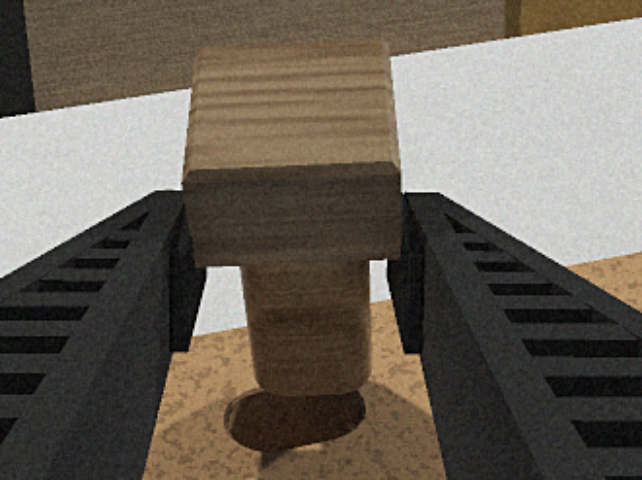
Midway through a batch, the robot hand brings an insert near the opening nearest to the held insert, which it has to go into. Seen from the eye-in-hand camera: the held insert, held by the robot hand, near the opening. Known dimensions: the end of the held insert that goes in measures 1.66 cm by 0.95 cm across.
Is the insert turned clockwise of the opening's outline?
Yes.
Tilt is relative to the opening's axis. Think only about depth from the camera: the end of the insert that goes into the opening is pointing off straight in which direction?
Away from the camera
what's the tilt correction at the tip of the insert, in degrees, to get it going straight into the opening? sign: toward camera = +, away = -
+12°
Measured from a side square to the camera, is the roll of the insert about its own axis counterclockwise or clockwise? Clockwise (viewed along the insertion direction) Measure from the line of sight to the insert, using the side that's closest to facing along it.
Clockwise
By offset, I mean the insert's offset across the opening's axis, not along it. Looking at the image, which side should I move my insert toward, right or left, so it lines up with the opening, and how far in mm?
Left, 2 mm
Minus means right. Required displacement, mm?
2 mm
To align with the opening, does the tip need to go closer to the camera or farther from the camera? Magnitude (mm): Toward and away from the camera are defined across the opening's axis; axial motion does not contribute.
4 mm closer
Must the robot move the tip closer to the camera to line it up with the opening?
Yes
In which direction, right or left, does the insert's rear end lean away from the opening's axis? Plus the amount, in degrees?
4 degrees left
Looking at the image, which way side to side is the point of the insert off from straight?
Right
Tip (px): [312, 366]
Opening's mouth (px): [295, 412]
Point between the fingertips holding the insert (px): [297, 234]
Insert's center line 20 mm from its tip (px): [305, 270]
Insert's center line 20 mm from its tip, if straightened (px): [315, 247]
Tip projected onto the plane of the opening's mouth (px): [312, 392]
